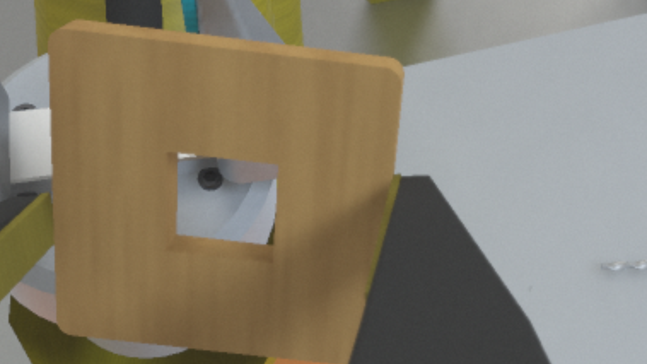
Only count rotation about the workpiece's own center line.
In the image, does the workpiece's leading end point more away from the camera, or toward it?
away

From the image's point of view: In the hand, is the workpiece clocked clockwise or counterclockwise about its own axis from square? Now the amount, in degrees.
clockwise, 11°

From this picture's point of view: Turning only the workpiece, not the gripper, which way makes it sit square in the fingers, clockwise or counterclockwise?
counterclockwise
